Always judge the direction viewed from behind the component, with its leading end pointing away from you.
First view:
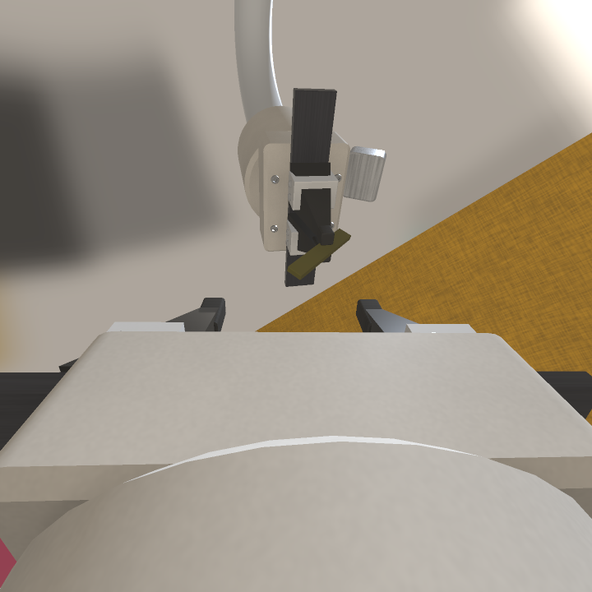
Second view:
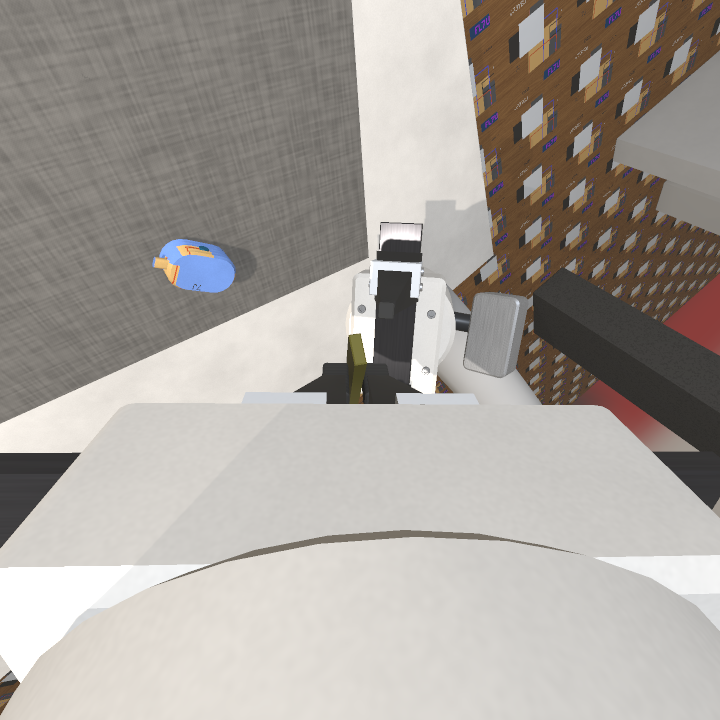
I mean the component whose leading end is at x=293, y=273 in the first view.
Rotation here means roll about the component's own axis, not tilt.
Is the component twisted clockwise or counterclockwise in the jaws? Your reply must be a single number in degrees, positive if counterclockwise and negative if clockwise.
10.6
